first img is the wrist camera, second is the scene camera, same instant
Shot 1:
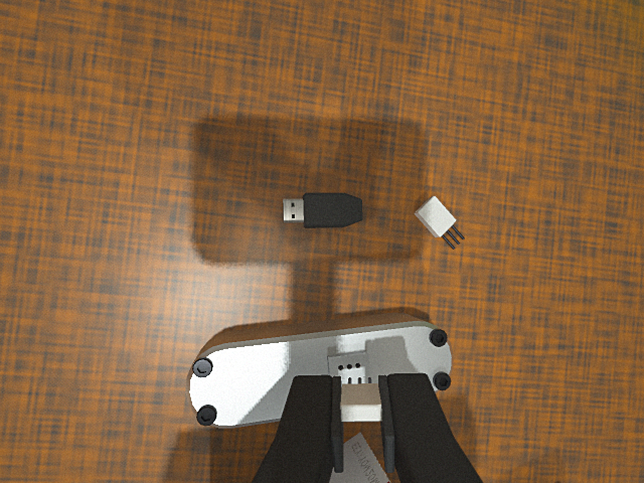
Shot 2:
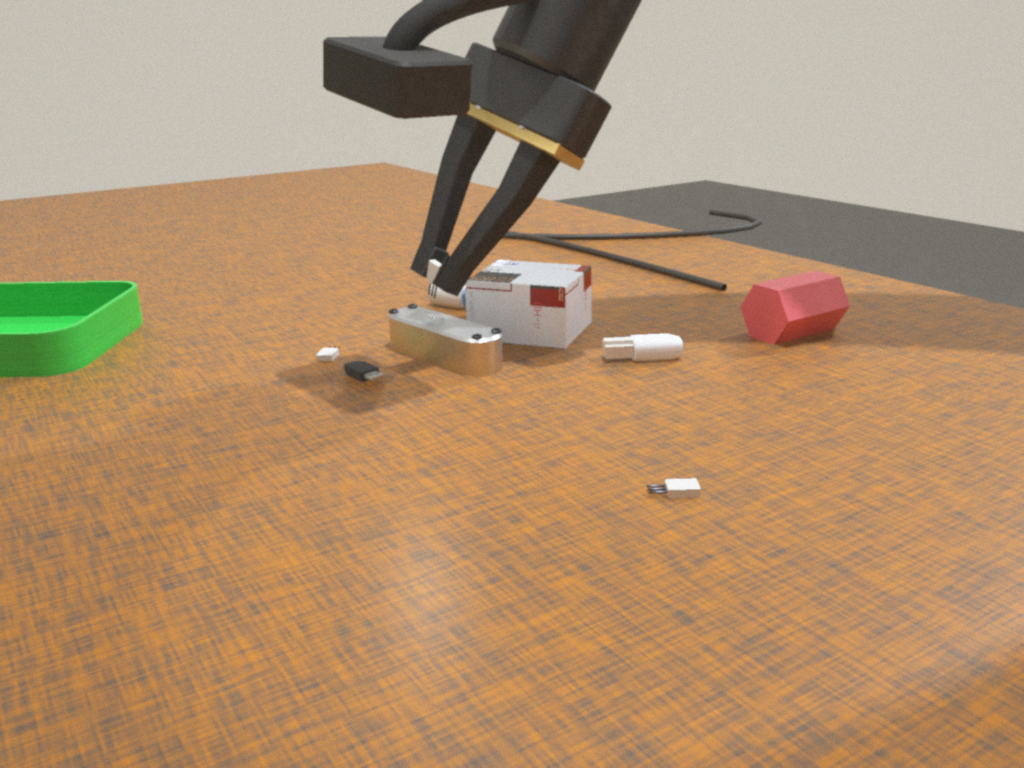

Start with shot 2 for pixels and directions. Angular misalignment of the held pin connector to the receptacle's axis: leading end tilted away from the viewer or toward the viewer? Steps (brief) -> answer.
If it were straight, the held pin connector would be seen about 75° from end-on
It's seen about 66° from end-on
Its back end leans 75 - 66 = 9° toward the viewer, so its leading end points away from the viewer
=> away
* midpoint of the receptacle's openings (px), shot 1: (349, 366)
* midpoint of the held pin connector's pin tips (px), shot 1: (359, 379)
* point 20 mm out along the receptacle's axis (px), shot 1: (369, 390)
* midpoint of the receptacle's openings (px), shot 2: (432, 316)
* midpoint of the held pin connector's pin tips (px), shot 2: (431, 296)
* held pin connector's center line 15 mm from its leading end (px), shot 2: (435, 270)
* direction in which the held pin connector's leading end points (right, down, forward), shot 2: [-0.18, 0.86, 0.47]
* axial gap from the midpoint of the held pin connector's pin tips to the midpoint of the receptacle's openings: 11.4 mm
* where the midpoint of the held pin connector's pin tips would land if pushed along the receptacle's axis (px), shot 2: (432, 316)
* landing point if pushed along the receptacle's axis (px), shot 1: (349, 366)
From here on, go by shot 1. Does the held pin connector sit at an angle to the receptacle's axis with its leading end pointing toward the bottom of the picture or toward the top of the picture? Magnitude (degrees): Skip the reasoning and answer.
up, 4°
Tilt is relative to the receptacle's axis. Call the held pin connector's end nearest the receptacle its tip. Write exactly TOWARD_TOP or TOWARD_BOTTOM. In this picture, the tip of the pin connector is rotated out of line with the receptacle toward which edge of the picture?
TOWARD_TOP
